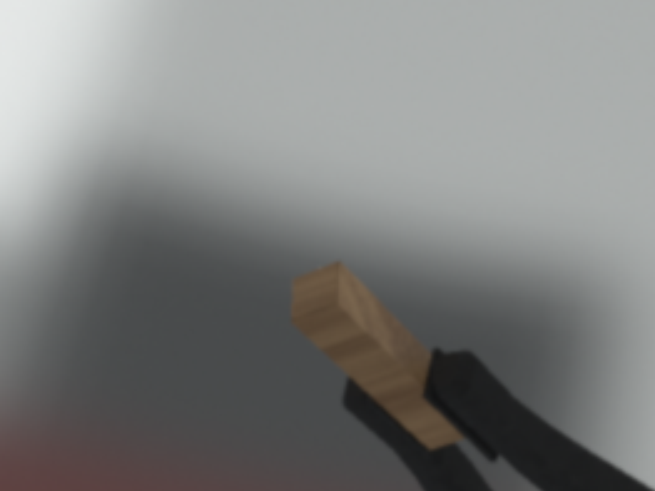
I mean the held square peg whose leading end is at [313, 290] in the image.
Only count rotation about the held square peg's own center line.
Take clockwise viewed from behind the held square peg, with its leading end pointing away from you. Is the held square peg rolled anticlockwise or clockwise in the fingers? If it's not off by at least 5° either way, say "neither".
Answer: Clockwise
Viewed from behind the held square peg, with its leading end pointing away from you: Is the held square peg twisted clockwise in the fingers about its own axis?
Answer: Yes
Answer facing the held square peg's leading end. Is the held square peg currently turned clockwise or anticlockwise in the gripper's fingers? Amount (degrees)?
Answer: Anticlockwise, 14°
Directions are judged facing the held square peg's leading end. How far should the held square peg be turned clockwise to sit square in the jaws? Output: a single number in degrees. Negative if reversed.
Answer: +14
